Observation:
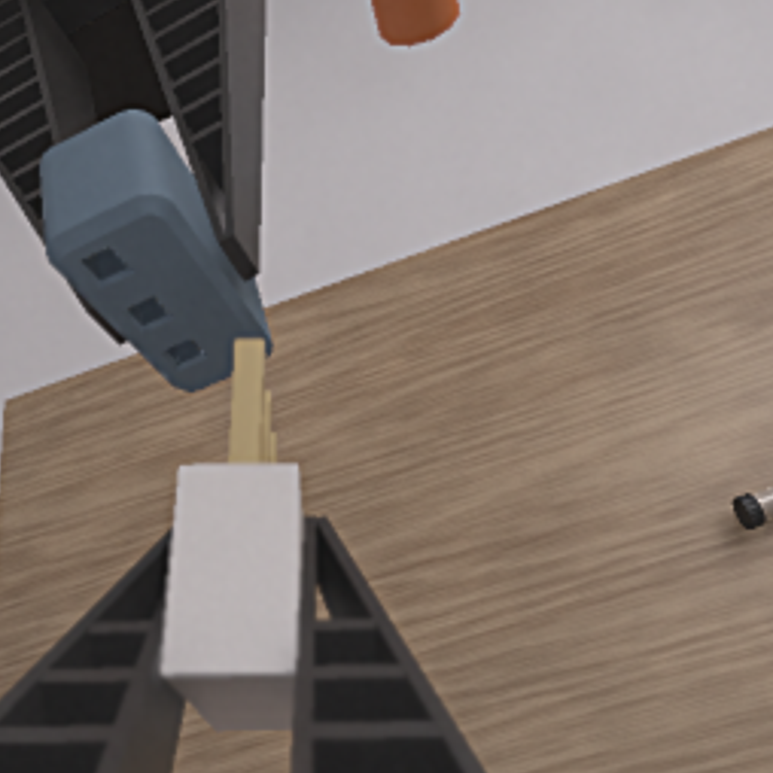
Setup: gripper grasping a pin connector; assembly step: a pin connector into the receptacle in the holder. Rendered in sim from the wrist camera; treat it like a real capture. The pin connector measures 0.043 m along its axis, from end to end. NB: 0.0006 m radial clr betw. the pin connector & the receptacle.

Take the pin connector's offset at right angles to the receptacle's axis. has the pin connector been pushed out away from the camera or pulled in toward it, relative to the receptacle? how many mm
pulled in toward the camera, 6 mm
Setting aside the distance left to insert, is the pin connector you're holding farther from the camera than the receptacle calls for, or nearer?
Nearer
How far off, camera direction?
6 mm too close to the camera.
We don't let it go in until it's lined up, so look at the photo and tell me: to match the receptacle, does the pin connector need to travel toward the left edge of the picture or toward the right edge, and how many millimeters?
Toward the left edge, 14 mm
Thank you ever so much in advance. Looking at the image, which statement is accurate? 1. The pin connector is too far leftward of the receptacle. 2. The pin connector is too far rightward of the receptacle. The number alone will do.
2
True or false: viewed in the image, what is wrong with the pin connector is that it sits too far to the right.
True
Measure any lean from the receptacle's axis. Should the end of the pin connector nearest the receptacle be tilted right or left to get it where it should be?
left
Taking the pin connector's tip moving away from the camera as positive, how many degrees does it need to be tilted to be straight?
4°
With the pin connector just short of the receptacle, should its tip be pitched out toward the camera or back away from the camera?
Back away from the camera
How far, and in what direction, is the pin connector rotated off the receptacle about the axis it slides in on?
19 degrees clockwise
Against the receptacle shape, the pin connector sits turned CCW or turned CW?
CW
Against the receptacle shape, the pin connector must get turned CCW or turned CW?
CCW
